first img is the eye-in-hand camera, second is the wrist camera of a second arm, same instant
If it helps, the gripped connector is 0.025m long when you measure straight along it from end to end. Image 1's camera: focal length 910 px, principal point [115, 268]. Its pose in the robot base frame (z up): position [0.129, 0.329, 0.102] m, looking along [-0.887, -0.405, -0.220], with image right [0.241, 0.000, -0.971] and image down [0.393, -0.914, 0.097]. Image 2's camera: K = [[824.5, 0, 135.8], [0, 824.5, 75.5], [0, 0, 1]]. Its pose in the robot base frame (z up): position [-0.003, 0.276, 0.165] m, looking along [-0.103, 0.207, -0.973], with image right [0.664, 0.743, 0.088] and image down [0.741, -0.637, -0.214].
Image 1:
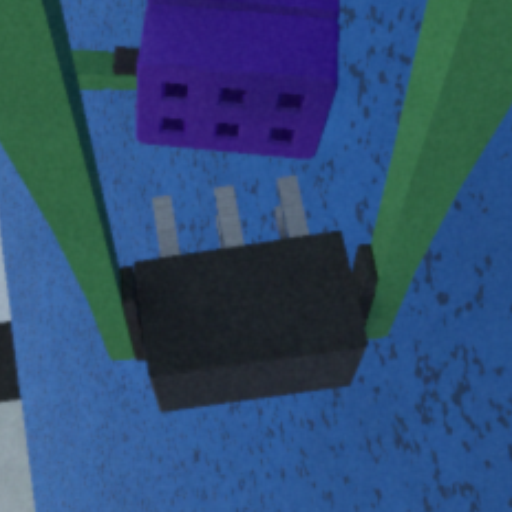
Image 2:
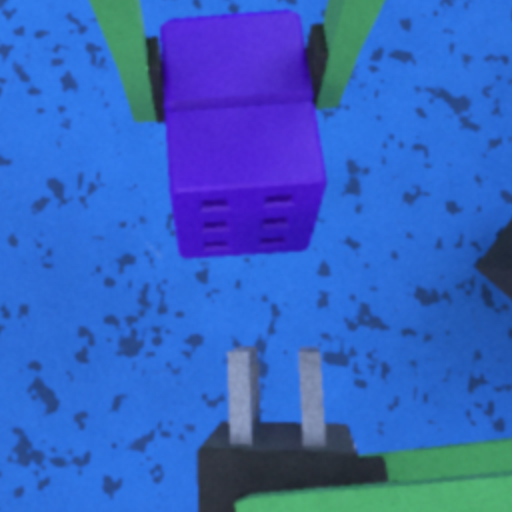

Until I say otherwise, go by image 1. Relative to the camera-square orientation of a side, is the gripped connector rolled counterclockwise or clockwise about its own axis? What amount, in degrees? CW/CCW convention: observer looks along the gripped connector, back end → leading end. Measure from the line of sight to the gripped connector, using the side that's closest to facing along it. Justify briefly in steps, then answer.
Across its leading end, its midline runs from [155, 215] to [293, 194]
Square to the camera, that would run from [155, 217] to [293, 191]
So it's rolled about 4° clockwise
So: clockwise, 4°

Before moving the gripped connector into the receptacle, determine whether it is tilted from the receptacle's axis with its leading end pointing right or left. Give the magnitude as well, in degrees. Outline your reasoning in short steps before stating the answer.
Leading end at [224, 204]
20 mm back along its center line: [250, 347]
If it were straight, that would be at [212, 343]
The difference has a component of 37.7 px right
At about 8.21 px/mm, that's 37.7 / 8.21 = 4.6 mm
Its back end leans asin(4.6 / 20) = 13° that way, so its leading end points left
So: left, 13°

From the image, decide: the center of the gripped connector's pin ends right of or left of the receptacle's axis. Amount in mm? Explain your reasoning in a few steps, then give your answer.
Leading end at [224, 204], receptacle at [230, 115]
Gap along the axis ≈ 16.2 mm
Pushed straight in, it lands at [232, 106]
Its miss has a component of 1.0 px right
Scale that way ≈ 7.13 px/mm
Offset = 1.0 / 7.13 = 0.1 mm
So: right, 0.1 mm

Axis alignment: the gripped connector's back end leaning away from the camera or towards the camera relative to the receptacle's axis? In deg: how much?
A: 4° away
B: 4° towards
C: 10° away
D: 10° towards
A

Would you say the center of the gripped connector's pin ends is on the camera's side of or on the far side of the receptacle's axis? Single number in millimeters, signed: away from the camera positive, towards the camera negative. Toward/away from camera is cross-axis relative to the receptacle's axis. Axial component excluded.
-2.1

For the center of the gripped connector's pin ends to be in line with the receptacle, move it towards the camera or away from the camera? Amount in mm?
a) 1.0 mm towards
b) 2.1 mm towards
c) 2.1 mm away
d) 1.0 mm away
c

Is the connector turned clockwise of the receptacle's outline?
No.
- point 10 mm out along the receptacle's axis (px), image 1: [225, 174]
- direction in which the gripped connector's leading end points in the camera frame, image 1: [-0.11, -0.91, 0.40]
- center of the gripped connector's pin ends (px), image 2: [276, 349]
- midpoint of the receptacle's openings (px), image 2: [246, 225]
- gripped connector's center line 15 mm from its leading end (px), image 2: [282, 482]
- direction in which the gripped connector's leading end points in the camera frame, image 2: [0.00, -0.96, 0.28]
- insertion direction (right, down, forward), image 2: [-0.04, -0.87, 0.50]
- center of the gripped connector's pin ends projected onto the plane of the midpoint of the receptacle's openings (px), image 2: [261, 224]
